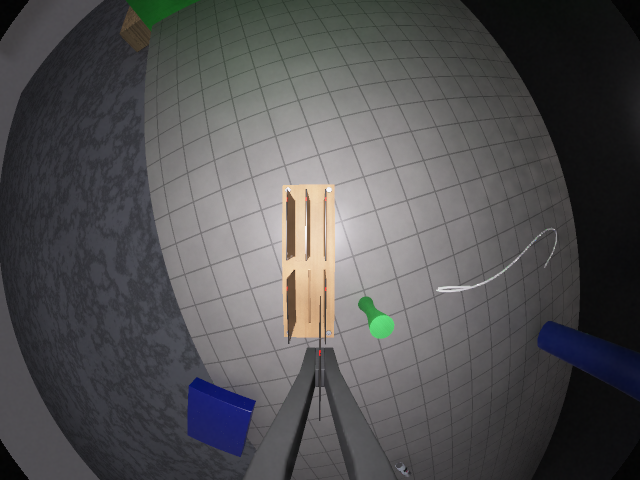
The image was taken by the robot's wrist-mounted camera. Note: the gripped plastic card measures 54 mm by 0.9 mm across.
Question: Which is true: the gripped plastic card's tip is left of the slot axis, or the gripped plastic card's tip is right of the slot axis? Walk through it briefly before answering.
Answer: Tip at [320, 326], slot at [309, 297]
Gap along the axis ≈ 37.9 mm
Pushed straight in, it lands at [320, 312]
Its miss has a component of 12.2 px right
Scale that way ≈ 1.01 px/mm
Offset = 12.2 / 1.01 = 12.1 mm
Answer: Right
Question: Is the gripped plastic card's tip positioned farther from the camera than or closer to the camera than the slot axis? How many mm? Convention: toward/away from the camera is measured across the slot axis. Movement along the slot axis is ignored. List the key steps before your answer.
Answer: Tip at [320, 326], slot at [309, 297]
Gap along the axis ≈ 37.9 mm
Pushed straight in, it lands at [320, 312]
Its miss has a component of 14.6 px farther from the camera
Scale that way ≈ 0.96 px/mm
Offset = 14.6 / 0.96 = 15.2 mm
Answer: 15.2 mm farther
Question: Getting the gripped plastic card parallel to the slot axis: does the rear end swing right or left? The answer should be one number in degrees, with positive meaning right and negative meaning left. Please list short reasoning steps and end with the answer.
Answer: Tip at [320, 326]
50 mm back along its center line: [320, 353]
If it were straight, that would be at [320, 353]
The difference has a component of 0.3 px left
At about 1.56 px/mm, that's 0.3 / 1.56 = 0.2 mm
Its rear end leans asin(0.2 / 50) = 0° that way
Answer: 0
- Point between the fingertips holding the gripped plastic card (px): [319, 355]
